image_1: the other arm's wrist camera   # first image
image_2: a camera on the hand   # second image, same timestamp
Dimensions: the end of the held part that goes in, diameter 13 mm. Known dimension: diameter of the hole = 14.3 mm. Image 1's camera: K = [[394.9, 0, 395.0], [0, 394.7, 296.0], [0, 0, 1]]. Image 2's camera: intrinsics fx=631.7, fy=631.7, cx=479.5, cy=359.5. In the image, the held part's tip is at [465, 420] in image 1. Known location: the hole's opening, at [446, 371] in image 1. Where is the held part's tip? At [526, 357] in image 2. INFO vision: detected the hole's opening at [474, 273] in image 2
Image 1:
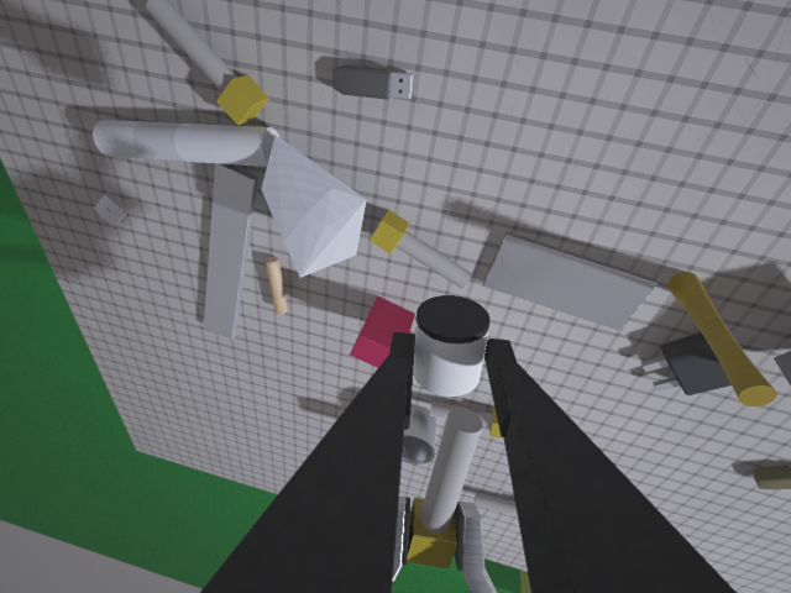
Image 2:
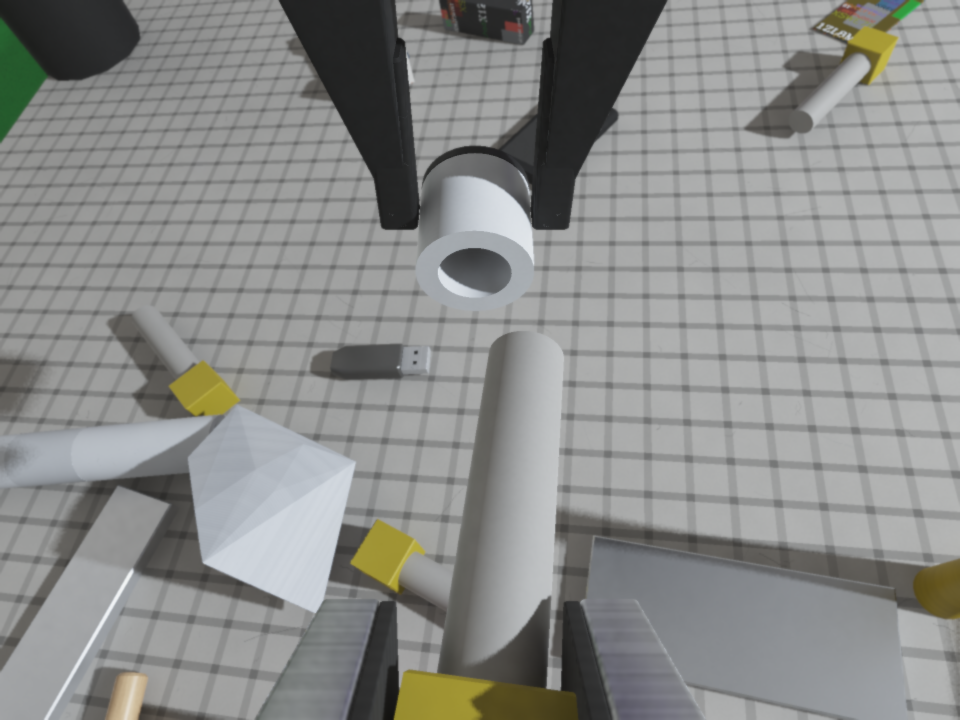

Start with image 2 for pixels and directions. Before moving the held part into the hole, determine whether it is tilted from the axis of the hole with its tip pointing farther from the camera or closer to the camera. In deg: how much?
farther, 9°
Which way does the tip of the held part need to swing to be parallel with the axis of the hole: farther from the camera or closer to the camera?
closer
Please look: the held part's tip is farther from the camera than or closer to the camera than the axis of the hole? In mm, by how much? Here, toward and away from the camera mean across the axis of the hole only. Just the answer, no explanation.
closer, 1.8 mm
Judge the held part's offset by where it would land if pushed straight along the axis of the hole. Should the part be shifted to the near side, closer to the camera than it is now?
No
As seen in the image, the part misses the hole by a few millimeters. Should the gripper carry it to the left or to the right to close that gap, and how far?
To the left, 9.0 mm
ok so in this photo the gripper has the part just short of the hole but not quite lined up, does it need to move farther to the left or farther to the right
farther to the left
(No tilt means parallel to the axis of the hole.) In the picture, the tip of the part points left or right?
right
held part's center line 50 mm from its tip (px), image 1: [437, 511]
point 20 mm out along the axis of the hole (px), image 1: [441, 411]
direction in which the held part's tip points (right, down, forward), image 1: [0.16, -0.90, -0.41]
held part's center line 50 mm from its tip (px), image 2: [493, 662]
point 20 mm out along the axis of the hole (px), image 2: [474, 359]
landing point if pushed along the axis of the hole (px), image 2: [521, 266]
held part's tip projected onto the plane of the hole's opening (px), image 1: [472, 378]
